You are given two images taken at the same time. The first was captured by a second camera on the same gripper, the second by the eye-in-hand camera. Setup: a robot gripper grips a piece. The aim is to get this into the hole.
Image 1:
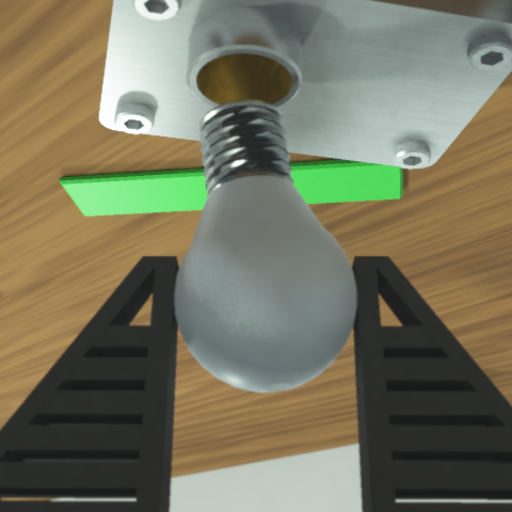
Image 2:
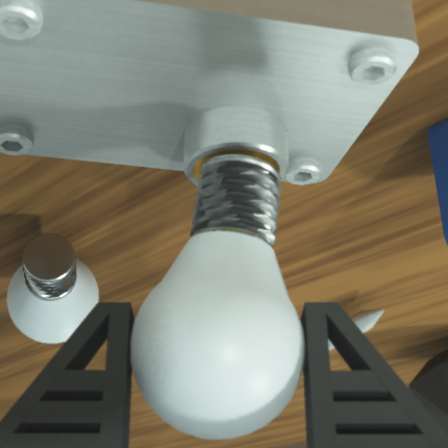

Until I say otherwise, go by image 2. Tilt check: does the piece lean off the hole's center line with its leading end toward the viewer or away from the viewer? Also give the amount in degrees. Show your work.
If it were straight, the piece would be seen about 61° from end-on
It's seen about 61° from end-on
Its rear end leans 61 - 61 = 0°
Answer: 0°

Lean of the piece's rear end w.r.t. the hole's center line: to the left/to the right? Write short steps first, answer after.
Leading end at (241, 174)
30 mm back along its center line: (213, 380)
If it were straight, that would be at (247, 383)
The difference has a component of 34.1 px to the left
At about 7.96 px/mm, that's 34.1 / 7.96 = 4.3 mm
Its rear end leans asin(4.3 / 30) = 8° that way, so its leading end points to the right
Answer: left

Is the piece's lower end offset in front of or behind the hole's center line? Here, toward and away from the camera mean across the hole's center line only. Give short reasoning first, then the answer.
Image 2: leading end at (241, 174), hole at (236, 171)
Image 1: leading end at (240, 121), hole at (244, 82)
Let g be the gap along the axis, d the offset away from image 2's camera, and s the offset to the right in image 2
s ≈ 0.7 mm
In image 2 it looks 0.4 mm out along the axis: 0.87 g + 0.49 d = 0.4
In image 1 it looks 5.4 mm out along the axis: 0.82 g - 0.58 d + 0.04 s = 5.4
Solving: g = 3.2 mm, d = -4.8 mm
Answer: in front

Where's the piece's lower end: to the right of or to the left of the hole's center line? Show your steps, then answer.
Leading end at (241, 174), hole at (236, 171)
Gap along the axis ≈ 3.1 mm
Pushed straight in, it lands at (240, 155)
Its miss has a component of 4.7 px to the right
Scale that way ≈ 6.77 px/mm
Offset = 4.7 / 6.77 = 0.7 mm
Answer: right
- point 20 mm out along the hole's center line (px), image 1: (240, 215)
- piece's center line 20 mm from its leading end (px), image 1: (259, 253)
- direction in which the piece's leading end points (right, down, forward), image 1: [-0.13, -0.84, 0.53]
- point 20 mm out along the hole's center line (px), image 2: (239, 297)
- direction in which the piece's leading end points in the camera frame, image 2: [0.14, -0.87, 0.48]
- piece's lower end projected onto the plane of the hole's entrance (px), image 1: (241, 102)
